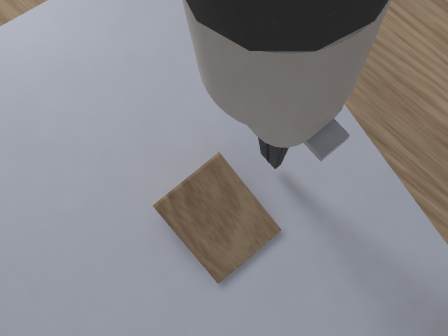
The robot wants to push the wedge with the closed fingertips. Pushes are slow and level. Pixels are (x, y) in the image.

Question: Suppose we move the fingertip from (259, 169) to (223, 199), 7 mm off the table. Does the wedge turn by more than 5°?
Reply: No.
